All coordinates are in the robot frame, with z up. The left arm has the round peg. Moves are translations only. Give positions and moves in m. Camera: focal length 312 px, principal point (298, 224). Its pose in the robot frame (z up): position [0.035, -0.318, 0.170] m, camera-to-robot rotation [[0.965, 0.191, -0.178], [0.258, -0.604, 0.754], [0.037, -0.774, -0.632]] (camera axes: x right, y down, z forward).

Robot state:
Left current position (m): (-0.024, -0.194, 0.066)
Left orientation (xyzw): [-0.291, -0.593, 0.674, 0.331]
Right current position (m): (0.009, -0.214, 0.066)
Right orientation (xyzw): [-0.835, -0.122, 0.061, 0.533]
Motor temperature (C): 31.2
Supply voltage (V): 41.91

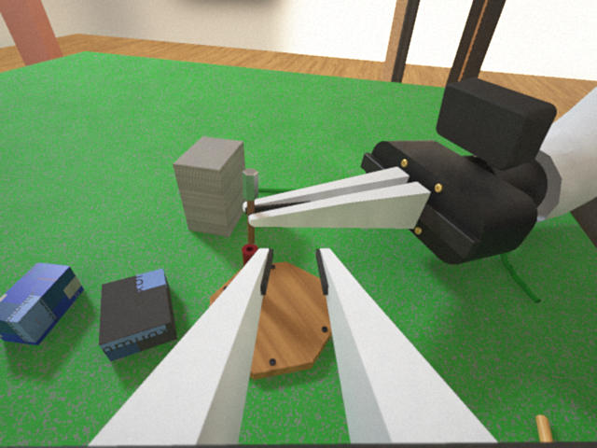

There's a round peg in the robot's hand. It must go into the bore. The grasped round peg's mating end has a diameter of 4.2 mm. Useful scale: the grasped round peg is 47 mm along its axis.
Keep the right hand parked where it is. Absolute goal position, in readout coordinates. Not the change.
(0.009, -0.214, 0.066)
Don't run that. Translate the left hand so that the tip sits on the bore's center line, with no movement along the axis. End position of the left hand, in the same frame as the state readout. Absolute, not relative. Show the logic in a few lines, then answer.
Now at (-0.024, -0.194, 0.066)
Move by (-0.003, 0.004, 0.000)
x: -0.024 - 0.003 = -0.027
y: -0.194 + 0.004 = -0.190
z: 0.066 + 0.000 = 0.066
Answer: (-0.027, -0.190, 0.066)
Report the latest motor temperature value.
31.2 C
